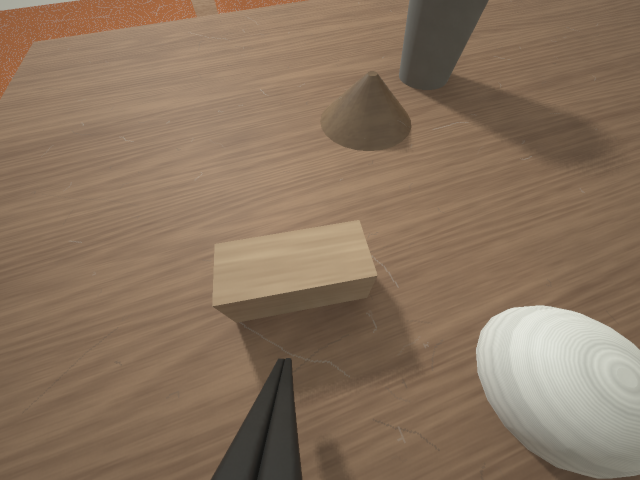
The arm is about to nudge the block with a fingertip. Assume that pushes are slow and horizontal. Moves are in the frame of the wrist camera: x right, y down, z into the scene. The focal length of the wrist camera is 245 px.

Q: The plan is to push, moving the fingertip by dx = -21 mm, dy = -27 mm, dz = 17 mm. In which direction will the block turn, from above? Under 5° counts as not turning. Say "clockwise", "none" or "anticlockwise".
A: clockwise

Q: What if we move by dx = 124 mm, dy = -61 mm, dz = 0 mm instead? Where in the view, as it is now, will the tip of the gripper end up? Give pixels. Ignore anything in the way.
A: (619, 203)

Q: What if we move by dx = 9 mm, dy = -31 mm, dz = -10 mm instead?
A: (308, 290)

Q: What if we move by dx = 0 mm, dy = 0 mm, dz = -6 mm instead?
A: (283, 376)

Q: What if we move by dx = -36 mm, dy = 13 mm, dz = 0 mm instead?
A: (188, 402)

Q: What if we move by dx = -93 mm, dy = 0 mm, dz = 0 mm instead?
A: (35, 368)

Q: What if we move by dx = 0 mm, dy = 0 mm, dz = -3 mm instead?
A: (284, 372)
